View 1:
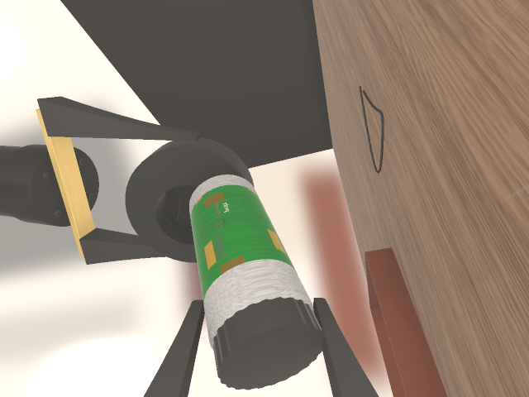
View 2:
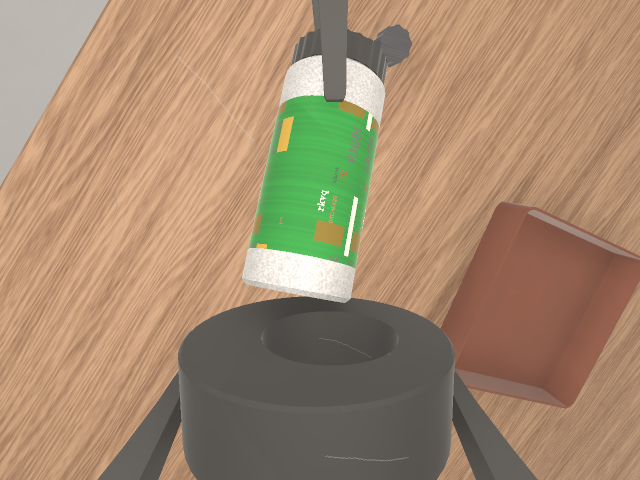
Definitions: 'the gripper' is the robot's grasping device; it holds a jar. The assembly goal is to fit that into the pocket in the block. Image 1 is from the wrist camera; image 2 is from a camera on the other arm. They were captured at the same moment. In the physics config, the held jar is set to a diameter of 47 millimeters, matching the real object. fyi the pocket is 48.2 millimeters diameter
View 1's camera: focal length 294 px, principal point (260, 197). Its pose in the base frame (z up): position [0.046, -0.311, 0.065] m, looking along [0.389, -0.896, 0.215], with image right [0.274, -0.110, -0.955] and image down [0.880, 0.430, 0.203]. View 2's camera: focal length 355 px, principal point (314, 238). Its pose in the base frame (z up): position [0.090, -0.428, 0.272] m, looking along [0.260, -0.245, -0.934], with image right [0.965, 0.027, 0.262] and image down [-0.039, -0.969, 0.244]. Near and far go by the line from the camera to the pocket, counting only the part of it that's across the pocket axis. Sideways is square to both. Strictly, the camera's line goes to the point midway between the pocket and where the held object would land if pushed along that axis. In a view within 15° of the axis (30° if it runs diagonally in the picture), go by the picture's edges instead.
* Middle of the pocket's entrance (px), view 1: (189, 216)
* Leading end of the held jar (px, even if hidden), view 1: (223, 203)
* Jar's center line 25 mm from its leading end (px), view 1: (230, 225)
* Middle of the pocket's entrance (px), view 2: (329, 333)
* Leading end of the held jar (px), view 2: (295, 293)
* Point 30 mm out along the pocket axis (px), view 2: (329, 250)
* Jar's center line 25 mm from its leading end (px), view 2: (306, 236)
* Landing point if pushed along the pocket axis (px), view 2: (295, 309)
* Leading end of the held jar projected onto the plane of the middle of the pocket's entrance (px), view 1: (224, 198)
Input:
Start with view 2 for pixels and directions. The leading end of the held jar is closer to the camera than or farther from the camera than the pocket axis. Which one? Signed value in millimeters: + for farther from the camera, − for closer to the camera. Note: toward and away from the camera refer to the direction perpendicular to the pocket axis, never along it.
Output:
27
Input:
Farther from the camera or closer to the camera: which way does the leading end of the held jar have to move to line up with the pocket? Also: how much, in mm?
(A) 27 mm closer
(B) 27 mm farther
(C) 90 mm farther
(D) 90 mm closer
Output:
A
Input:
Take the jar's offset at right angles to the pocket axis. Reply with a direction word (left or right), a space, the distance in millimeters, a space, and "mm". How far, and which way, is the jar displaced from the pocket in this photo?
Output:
left 13 mm
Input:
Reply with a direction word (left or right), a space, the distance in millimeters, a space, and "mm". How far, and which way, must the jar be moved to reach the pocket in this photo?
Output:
right 13 mm
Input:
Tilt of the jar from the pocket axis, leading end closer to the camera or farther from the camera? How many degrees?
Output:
15° closer
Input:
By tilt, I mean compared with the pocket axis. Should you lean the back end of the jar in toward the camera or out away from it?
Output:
toward
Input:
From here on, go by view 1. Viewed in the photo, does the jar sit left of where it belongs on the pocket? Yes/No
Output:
No
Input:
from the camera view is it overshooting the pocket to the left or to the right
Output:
to the right
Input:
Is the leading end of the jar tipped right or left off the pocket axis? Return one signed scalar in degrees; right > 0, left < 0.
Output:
-18
